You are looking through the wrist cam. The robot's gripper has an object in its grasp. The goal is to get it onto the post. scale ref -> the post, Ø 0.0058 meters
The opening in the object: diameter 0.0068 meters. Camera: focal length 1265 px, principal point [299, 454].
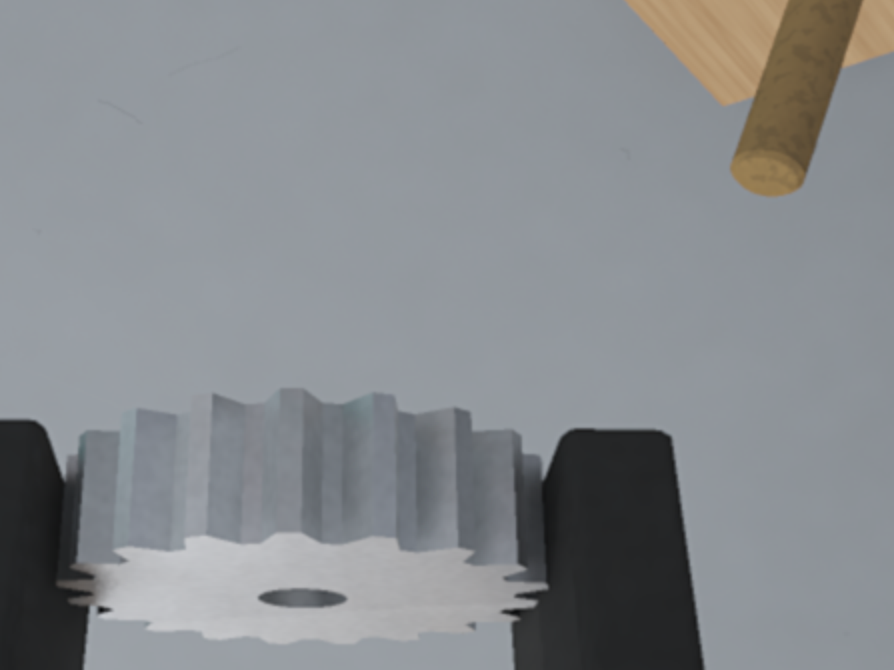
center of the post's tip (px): [765, 177]
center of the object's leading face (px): [304, 476]
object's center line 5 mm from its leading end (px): [303, 539]
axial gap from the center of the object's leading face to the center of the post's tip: 36 mm
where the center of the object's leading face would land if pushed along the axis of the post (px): [465, 108]
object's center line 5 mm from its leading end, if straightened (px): [279, 534]
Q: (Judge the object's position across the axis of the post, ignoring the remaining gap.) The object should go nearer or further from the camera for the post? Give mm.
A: Nearer, 4 mm.
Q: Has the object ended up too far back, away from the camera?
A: Yes
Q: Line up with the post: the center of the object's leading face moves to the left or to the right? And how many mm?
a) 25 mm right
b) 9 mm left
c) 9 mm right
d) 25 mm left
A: a
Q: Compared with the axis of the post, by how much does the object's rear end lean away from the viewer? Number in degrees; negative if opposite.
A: 1
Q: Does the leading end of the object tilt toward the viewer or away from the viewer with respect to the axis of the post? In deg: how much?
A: 1° toward
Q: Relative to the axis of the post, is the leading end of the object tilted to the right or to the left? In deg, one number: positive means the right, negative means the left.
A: -22
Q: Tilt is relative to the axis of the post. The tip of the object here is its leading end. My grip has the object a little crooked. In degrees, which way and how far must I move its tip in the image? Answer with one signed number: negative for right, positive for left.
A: -22°
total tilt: 22°
